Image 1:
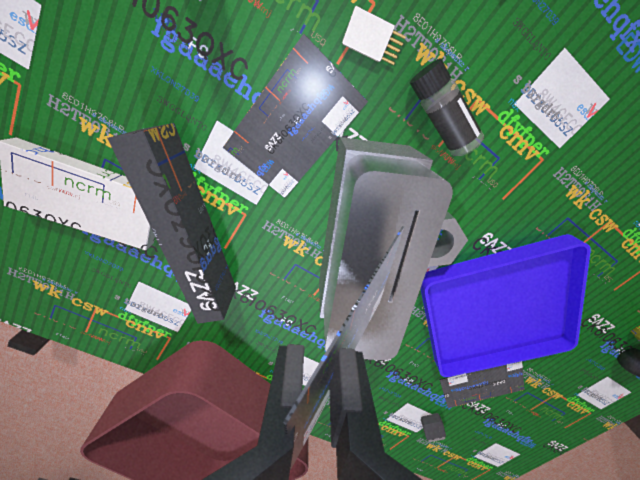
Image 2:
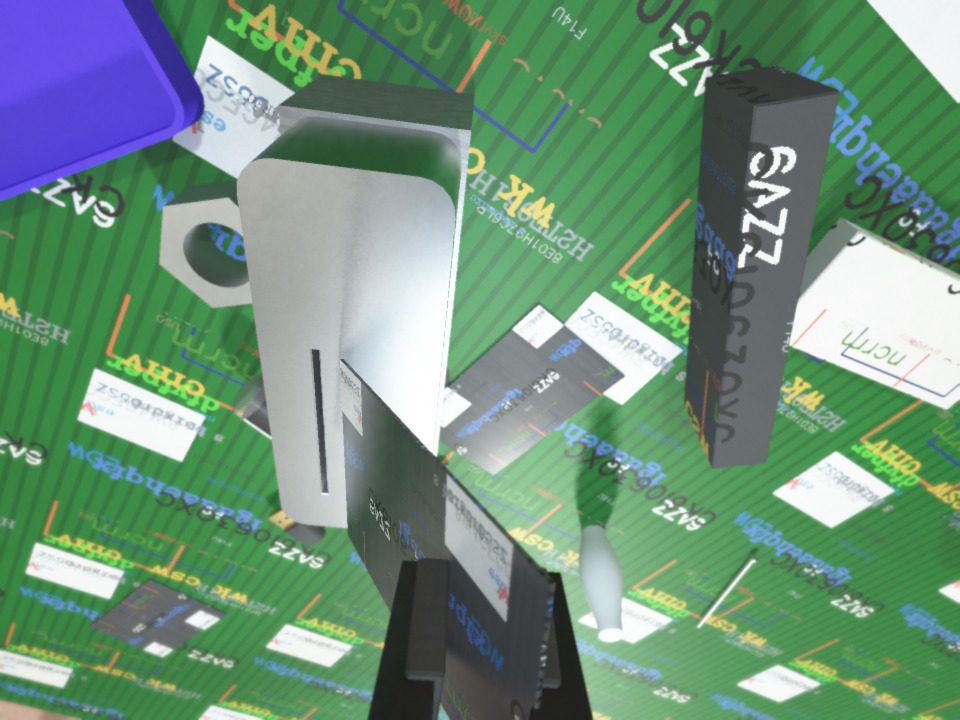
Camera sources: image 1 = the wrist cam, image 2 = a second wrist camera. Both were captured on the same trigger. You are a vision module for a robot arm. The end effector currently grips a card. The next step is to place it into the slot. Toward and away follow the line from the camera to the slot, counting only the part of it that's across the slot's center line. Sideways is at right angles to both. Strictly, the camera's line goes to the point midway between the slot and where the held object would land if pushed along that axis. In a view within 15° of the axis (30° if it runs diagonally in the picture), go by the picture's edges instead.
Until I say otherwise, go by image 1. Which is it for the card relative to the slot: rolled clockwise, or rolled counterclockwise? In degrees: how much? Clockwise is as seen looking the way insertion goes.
0°
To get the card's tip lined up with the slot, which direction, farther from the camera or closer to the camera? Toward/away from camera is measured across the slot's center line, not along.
Farther
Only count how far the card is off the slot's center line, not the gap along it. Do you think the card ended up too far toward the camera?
Yes
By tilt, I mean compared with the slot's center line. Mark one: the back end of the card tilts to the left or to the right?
left
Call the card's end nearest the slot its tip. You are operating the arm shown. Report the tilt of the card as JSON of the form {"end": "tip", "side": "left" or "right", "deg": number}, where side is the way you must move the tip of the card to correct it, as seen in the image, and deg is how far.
{"end": "tip", "side": "left", "deg": 34}
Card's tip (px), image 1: [389, 268]
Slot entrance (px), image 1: [402, 260]
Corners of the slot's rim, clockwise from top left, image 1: [415, 211], [419, 211], [392, 301], [389, 300]
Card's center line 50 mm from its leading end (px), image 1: [343, 352]
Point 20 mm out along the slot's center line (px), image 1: [414, 283]
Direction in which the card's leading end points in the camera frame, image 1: [0.51, -0.57, 0.65]
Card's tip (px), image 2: [345, 452]
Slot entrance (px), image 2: [320, 429]
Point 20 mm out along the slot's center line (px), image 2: [300, 485]
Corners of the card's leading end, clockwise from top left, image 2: [339, 364], [343, 363], [350, 530], [347, 531]
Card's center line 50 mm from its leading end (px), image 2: [427, 571]
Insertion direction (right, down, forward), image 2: [0.01, -0.59, 0.81]
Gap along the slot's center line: 8.3 mm
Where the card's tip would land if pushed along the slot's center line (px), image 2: [351, 431]
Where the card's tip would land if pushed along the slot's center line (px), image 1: [386, 259]
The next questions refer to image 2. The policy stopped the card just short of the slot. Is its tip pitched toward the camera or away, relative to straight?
Its tip is pitched away from the camera.
